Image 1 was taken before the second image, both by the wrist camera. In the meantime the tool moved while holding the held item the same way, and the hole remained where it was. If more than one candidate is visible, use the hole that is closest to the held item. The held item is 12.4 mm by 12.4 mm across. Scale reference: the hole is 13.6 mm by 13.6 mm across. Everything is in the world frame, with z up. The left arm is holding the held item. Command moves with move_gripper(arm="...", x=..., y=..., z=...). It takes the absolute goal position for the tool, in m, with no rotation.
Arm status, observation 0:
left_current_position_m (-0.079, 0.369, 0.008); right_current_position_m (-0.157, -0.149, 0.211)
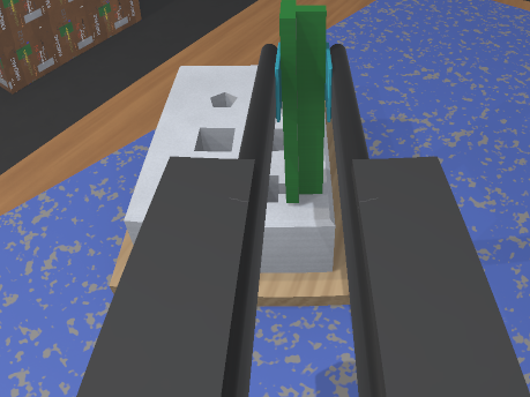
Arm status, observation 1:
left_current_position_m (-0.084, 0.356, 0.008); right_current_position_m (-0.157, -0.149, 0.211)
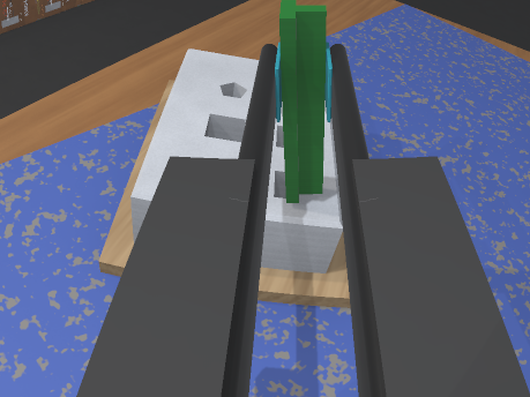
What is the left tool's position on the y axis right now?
0.356
